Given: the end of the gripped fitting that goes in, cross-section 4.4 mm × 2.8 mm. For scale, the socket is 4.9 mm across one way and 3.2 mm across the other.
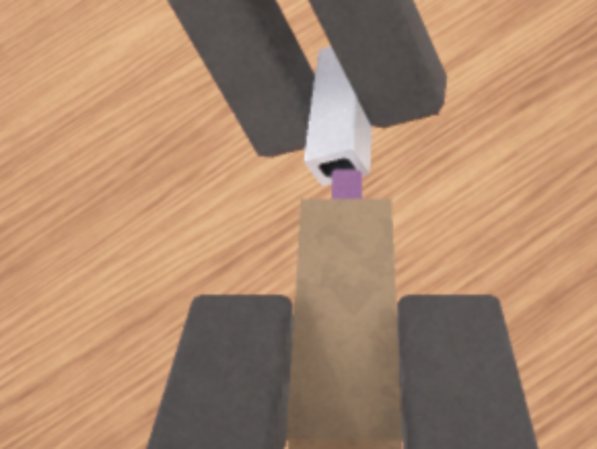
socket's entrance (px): (336, 167)
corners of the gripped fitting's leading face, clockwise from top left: (331, 169), (361, 169), (362, 181), (332, 181)
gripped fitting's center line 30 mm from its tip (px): (345, 371)
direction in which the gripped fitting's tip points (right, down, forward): [0.02, -0.66, 0.75]
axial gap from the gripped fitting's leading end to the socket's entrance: 1.8 mm
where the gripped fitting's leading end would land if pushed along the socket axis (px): (347, 165)
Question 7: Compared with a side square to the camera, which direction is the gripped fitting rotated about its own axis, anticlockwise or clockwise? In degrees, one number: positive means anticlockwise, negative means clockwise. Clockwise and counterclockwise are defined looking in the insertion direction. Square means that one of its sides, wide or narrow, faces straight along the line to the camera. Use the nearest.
1
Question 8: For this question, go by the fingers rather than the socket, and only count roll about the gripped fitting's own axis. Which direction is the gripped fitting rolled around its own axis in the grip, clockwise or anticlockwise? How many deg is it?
0°
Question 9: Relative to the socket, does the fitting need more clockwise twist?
No.
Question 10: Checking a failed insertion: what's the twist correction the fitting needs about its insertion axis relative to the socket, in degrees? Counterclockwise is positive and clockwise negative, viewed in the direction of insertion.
24°
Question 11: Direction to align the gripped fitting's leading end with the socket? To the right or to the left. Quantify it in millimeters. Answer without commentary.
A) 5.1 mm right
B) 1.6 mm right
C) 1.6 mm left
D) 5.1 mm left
C
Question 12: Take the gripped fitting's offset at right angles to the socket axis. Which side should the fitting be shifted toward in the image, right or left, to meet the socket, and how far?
Left, 1.6 mm
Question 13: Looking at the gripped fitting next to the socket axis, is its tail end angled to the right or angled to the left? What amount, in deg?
right, 3°
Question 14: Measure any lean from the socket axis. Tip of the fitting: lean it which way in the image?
Right
